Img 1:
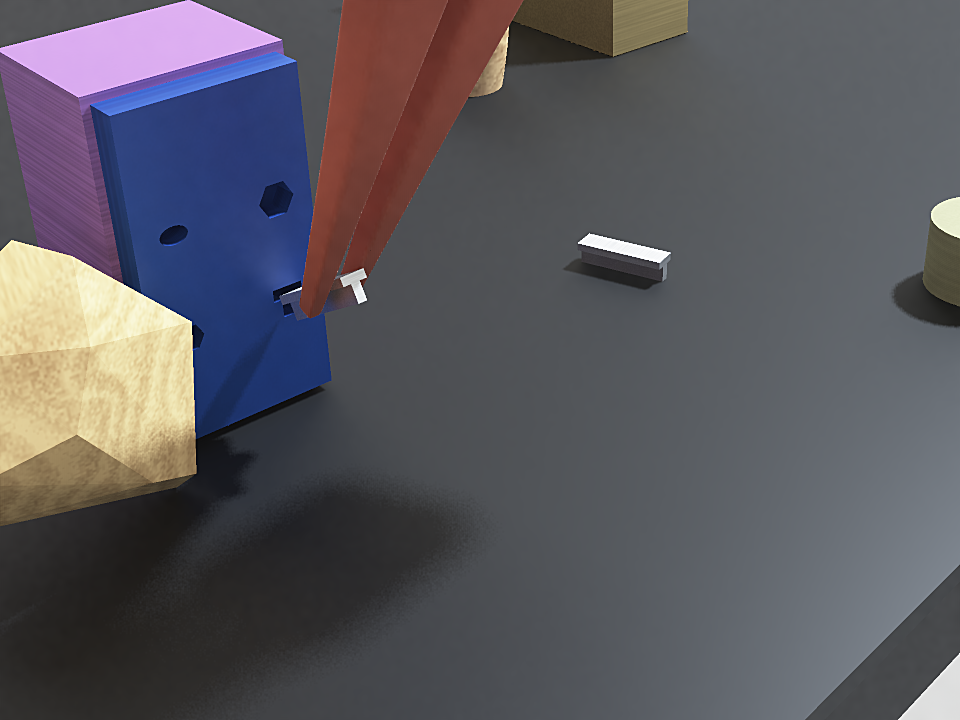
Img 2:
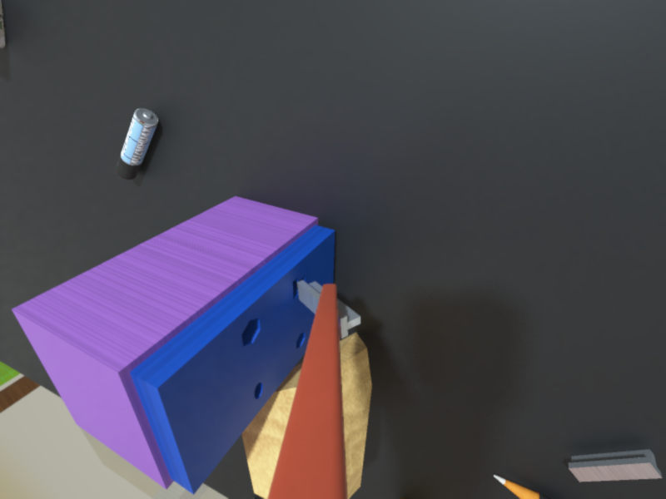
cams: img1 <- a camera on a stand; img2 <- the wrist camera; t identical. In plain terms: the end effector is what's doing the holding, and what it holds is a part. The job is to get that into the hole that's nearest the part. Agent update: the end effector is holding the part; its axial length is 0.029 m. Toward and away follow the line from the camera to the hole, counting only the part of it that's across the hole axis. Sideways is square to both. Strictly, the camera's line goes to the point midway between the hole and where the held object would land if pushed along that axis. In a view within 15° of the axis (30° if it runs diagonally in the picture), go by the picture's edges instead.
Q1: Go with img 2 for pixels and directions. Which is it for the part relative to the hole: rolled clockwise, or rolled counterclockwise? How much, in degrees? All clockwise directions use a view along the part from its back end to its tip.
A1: Clockwise, 1°
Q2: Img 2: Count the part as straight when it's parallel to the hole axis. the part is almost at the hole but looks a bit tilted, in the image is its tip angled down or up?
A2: its tip is angled up.
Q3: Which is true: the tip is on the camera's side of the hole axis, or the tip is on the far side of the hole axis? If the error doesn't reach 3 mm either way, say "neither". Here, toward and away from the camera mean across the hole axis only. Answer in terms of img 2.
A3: neither
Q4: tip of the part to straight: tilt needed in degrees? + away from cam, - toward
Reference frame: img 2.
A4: -27°
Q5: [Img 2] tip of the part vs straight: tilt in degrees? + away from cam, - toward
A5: +27°
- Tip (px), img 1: [295, 305]
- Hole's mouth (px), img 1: [288, 300]
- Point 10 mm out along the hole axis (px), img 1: [309, 314]
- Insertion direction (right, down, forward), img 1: [-0.63, -0.38, 0.68]
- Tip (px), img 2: [307, 287]
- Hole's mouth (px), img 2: [299, 285]
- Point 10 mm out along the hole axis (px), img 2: [321, 293]
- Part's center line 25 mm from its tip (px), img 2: [344, 319]
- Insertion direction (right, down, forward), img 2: [-0.89, -0.26, 0.38]
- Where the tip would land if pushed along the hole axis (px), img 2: [299, 285]
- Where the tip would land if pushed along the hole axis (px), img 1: [288, 300]
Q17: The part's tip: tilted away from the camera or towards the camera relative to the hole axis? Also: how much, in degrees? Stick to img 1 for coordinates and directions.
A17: Away, 17°
